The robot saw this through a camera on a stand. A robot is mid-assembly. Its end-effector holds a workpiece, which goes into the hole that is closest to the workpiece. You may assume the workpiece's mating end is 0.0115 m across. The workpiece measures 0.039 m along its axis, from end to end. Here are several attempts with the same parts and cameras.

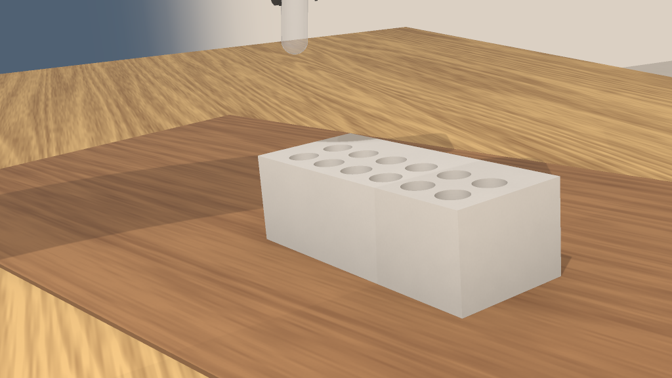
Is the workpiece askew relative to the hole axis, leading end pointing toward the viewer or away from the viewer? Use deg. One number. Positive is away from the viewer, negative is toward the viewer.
4
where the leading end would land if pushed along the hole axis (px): (303, 154)

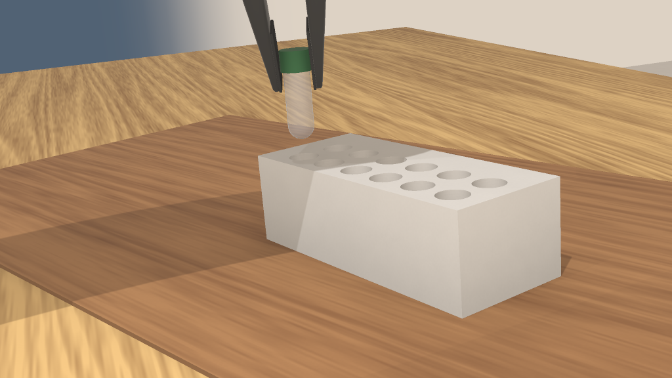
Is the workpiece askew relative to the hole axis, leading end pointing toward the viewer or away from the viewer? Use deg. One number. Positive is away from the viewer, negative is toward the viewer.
0
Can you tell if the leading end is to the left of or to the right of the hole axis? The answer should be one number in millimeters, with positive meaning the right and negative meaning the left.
0.0
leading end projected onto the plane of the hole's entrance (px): (303, 156)

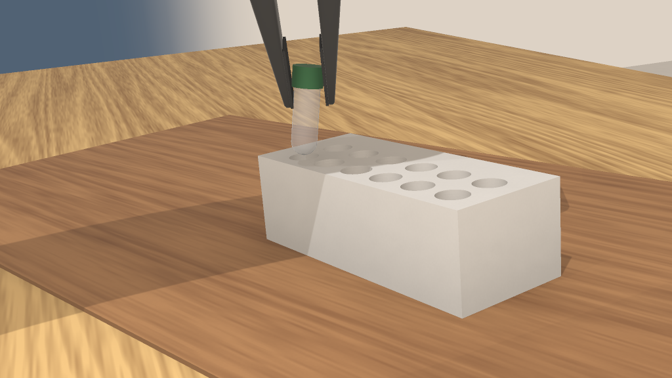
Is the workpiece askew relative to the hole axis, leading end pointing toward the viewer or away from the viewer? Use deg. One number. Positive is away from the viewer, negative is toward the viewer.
-2
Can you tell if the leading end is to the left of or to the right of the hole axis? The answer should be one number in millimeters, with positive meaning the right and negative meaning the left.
-0.1
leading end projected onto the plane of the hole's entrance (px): (303, 157)

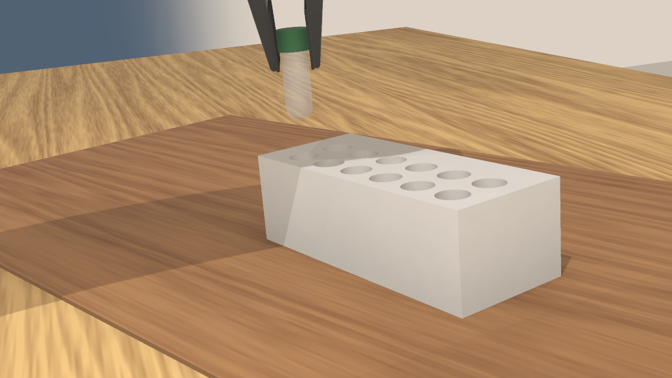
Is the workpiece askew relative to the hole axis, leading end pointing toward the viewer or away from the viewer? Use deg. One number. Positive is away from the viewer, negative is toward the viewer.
0
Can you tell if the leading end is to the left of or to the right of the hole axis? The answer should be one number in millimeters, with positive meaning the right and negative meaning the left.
0.0
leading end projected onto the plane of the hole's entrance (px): (303, 156)

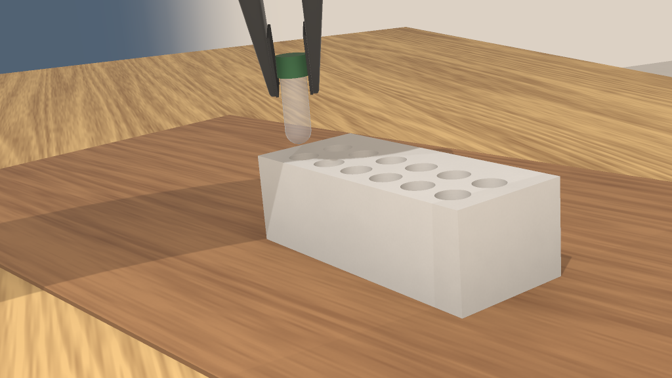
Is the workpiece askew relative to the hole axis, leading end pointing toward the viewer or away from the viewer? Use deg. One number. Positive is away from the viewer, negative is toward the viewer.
0
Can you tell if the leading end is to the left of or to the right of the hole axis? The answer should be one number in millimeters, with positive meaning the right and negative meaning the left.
-1.4
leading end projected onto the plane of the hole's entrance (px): (300, 156)

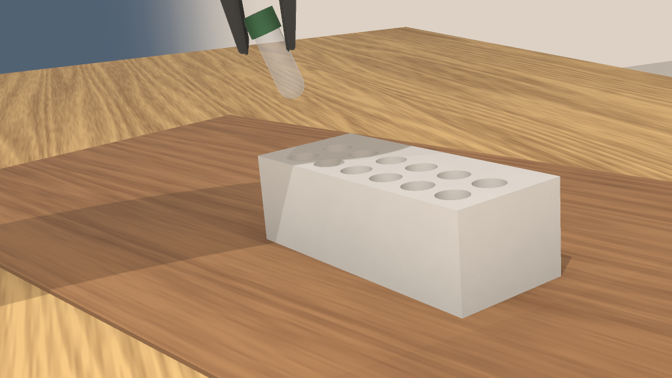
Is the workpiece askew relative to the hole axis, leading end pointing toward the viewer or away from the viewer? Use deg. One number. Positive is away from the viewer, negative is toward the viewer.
-2
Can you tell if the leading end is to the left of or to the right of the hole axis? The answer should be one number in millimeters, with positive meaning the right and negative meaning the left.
-0.8
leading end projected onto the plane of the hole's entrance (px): (302, 159)

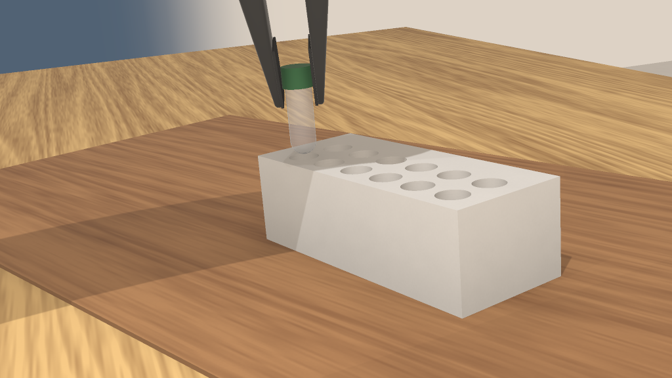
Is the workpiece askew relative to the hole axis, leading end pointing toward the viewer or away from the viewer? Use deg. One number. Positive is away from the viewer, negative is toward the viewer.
0
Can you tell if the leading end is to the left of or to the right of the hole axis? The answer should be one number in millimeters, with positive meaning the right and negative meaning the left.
0.4
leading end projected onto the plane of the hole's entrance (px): (304, 155)

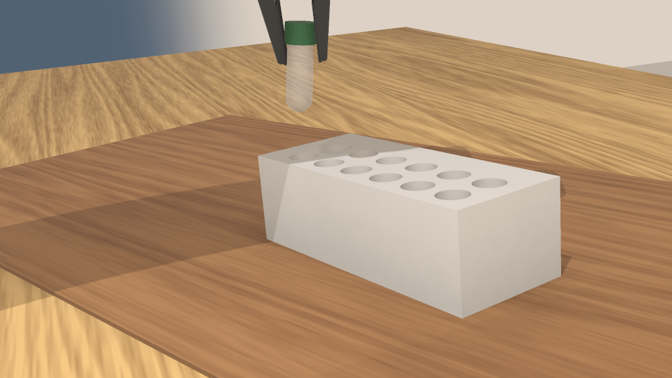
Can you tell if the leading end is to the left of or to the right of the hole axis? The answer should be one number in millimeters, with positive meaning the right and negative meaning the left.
-0.3
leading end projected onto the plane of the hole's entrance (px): (303, 154)
